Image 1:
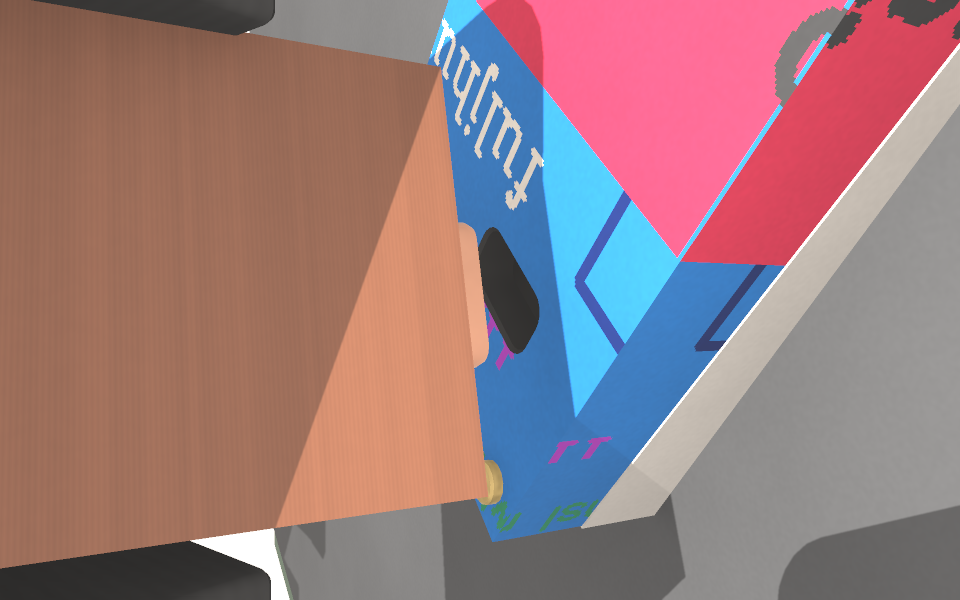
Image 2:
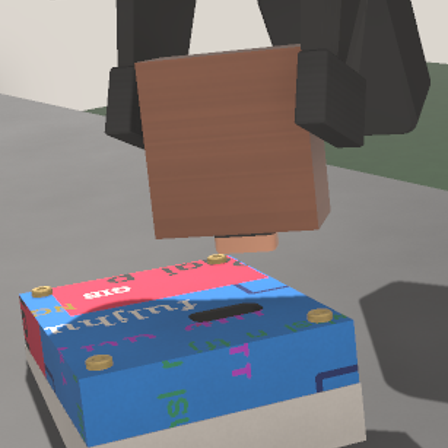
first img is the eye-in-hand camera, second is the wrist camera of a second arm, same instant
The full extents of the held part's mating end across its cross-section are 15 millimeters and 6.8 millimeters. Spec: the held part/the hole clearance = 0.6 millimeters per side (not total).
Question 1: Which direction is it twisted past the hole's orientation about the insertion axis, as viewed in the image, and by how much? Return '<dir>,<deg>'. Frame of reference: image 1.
clockwise,33
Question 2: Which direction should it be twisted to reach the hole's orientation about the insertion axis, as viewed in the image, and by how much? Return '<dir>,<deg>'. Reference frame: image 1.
counterclockwise,33
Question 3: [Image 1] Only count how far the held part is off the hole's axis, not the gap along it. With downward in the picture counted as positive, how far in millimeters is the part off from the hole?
+1 mm
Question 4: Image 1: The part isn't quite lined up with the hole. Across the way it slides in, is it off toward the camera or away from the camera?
toward
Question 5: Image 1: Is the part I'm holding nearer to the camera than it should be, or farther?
It's nearer than it should be.
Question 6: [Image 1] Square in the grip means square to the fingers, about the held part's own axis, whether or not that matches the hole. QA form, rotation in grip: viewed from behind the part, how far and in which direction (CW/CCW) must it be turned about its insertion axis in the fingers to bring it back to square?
14° CW
